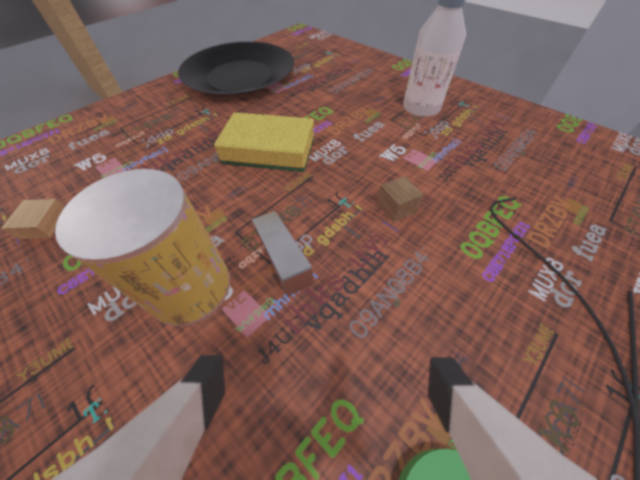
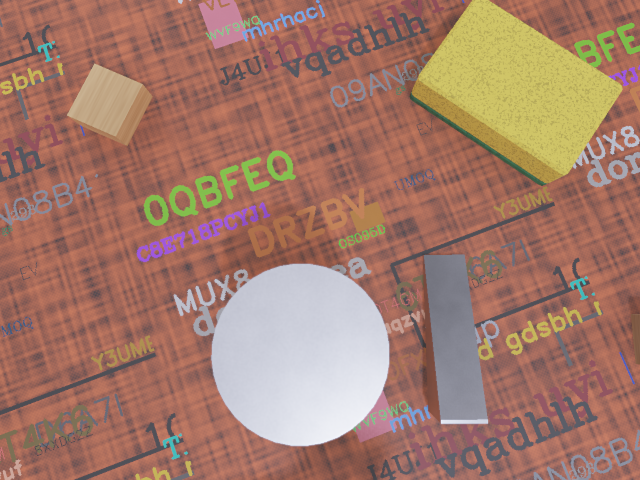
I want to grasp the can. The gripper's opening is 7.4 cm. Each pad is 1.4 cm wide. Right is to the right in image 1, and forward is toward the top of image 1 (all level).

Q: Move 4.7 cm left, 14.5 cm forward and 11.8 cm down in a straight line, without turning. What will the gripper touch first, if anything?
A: The can
